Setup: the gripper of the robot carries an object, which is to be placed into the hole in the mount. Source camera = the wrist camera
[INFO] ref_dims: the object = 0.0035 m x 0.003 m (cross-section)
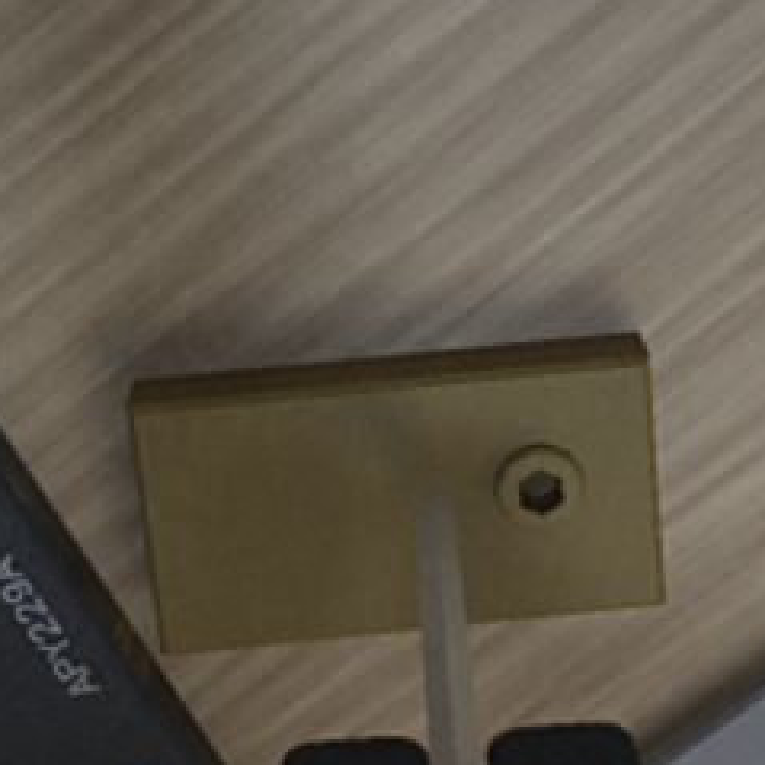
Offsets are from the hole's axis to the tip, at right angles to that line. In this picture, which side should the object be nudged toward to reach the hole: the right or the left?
It should be nudged toward the right.
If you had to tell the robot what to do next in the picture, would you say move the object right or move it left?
I'd say move it right.
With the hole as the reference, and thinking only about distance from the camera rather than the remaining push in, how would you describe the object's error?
Closer to the camera than the target
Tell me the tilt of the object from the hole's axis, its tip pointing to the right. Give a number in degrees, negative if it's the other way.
0
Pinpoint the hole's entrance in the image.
(540, 492)
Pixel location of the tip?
(431, 499)
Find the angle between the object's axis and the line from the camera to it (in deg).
20
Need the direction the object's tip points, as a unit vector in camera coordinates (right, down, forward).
[-0.08, -0.30, 0.95]
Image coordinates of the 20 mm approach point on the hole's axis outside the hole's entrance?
(561, 585)
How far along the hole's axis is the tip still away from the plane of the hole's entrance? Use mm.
3.6 mm
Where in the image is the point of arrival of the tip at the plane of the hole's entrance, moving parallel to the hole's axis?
(430, 484)
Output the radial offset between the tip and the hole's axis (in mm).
8.9
